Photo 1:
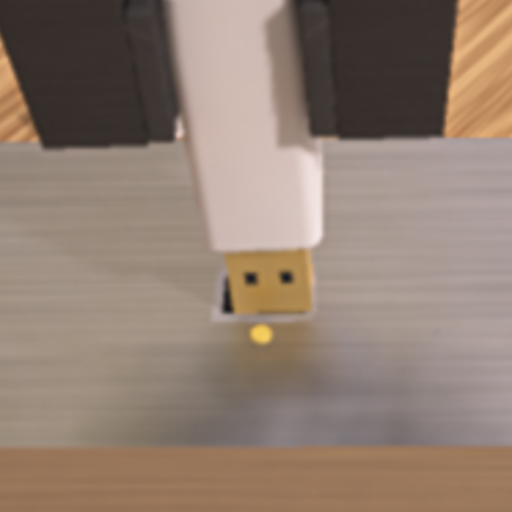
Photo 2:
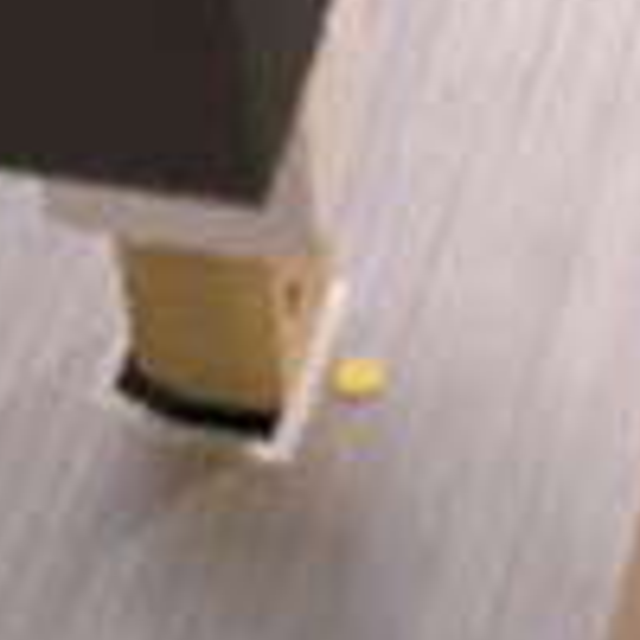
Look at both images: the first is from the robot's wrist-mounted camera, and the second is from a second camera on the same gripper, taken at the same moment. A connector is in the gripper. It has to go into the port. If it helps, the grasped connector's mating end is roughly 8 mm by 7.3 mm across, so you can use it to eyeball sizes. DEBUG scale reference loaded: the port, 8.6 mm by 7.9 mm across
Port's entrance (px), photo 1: [265, 285]
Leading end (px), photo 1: [274, 286]
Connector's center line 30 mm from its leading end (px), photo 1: [245, 69]
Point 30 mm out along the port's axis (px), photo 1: [235, 66]
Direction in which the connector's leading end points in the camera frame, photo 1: [0.03, 0.62, 0.78]
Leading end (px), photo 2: [230, 337]
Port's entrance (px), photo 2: [215, 355]
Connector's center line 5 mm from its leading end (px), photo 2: [221, 262]
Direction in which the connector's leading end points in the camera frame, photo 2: [0.02, 0.62, 0.78]
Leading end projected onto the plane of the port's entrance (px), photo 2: [231, 339]
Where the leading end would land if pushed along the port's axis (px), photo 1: [274, 288]
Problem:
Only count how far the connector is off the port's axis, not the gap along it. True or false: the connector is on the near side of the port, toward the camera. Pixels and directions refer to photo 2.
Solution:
False
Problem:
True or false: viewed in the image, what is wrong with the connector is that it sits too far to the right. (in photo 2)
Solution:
True
